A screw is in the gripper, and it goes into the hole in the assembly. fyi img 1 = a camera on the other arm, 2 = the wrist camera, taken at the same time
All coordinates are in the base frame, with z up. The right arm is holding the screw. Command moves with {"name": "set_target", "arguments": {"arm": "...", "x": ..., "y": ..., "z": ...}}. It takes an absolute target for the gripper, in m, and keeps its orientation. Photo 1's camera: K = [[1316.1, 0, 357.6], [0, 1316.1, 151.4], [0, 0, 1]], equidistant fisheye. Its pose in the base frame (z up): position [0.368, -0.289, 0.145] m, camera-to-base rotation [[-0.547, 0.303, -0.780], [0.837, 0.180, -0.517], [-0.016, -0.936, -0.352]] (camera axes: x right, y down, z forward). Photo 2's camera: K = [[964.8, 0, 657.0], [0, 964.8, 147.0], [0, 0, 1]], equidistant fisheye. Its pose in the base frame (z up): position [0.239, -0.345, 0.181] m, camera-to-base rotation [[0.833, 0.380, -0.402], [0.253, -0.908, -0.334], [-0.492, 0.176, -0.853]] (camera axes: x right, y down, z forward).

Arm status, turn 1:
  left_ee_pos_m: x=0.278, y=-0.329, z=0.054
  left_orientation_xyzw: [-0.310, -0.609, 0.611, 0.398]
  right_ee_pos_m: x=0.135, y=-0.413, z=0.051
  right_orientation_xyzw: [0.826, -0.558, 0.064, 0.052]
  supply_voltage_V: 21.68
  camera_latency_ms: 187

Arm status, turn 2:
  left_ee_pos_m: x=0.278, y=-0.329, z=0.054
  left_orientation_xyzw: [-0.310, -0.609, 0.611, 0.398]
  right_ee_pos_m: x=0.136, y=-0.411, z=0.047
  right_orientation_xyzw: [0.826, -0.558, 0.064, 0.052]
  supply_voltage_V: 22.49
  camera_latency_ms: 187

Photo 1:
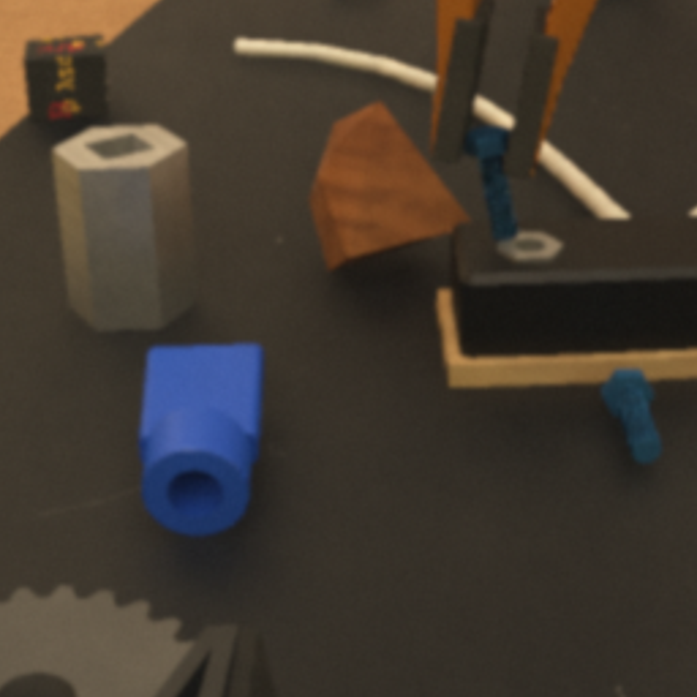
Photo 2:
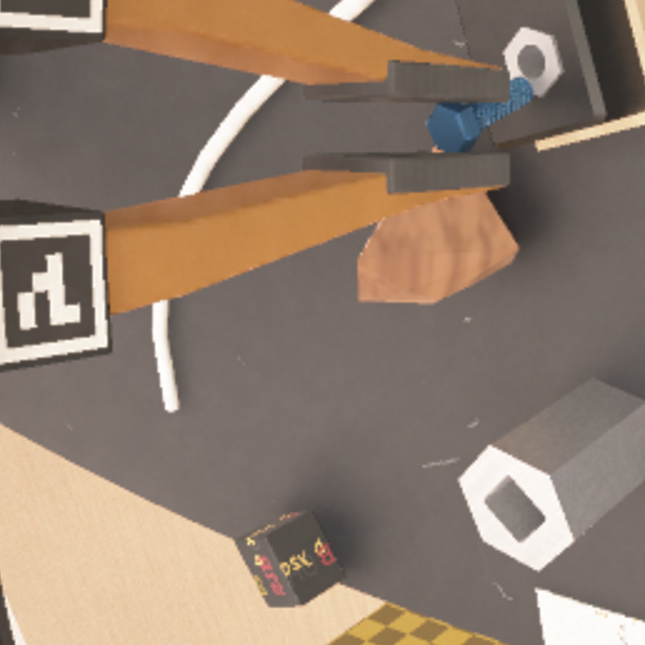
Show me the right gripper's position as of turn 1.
x=0.135, y=-0.413, z=0.051
